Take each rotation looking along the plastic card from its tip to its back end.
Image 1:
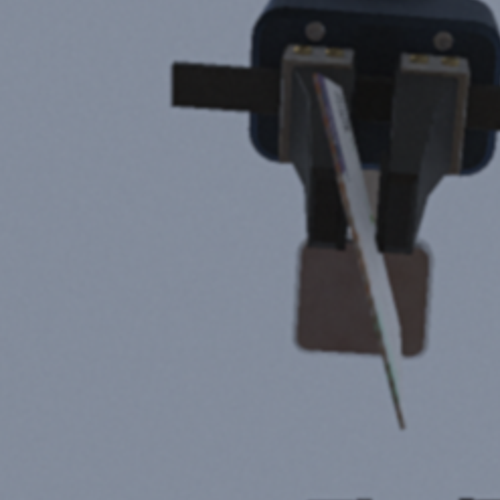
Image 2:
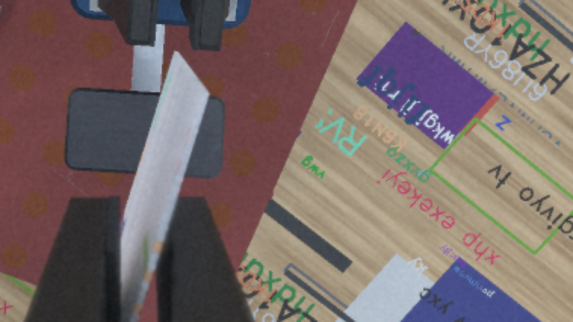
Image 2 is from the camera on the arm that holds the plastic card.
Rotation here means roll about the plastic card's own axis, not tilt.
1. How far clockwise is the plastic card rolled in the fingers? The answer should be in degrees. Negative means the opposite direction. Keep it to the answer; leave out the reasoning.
-18

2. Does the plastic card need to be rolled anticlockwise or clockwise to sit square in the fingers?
Clockwise
